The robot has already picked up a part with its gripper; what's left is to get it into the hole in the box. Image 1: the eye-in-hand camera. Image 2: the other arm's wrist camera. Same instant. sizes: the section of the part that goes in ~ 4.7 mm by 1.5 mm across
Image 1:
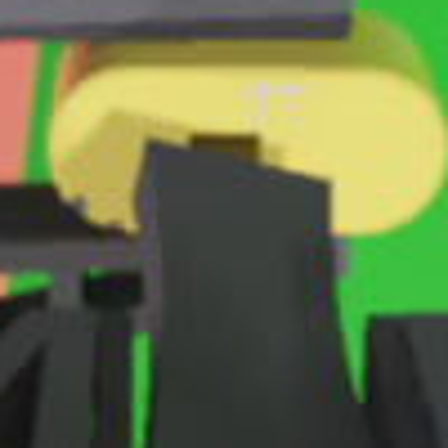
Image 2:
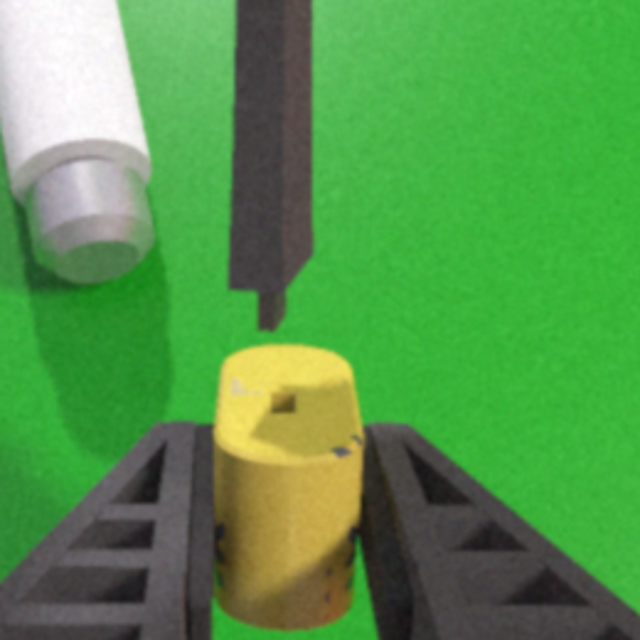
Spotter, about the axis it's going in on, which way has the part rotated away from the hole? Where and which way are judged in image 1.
Clockwise

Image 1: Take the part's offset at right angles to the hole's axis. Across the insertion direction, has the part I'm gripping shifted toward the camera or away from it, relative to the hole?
It has shifted toward the camera.

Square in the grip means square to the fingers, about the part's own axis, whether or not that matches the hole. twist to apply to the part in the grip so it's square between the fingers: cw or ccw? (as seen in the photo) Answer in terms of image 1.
ccw
